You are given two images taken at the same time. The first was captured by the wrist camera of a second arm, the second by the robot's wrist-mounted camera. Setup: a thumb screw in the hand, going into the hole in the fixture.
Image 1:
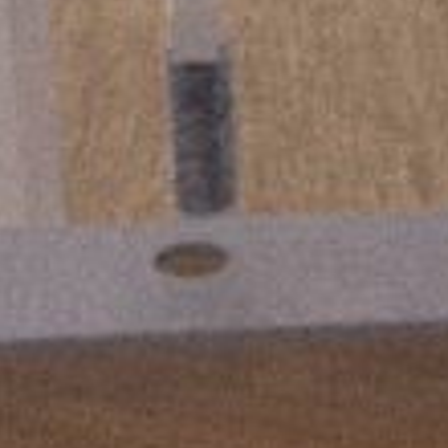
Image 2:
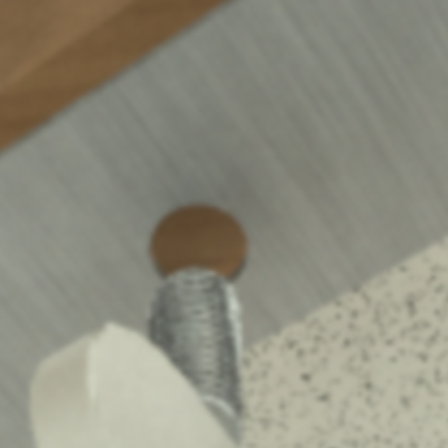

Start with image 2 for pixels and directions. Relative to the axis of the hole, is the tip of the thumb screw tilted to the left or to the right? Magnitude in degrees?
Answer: 0°

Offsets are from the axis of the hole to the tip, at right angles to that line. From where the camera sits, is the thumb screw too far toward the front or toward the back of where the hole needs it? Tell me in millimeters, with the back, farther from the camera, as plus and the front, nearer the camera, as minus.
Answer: +3.2 mm

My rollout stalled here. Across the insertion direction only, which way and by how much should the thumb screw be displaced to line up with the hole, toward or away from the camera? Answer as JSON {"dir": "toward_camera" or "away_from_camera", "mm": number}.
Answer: {"dir": "toward_camera", "mm": 3.2}

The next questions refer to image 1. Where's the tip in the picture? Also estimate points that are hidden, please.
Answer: (204, 205)

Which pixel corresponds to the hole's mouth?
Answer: (191, 258)

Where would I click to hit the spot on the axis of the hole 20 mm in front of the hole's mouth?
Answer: (184, 126)

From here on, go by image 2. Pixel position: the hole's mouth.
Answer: (198, 250)

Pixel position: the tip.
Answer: (195, 307)

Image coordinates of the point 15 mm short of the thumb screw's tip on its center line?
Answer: (193, 381)

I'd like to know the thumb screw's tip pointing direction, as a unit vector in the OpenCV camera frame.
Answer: [0.00, -0.61, 0.79]

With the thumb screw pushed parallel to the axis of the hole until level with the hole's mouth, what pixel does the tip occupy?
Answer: (196, 276)

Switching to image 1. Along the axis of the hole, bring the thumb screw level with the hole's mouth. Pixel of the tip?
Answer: (206, 250)
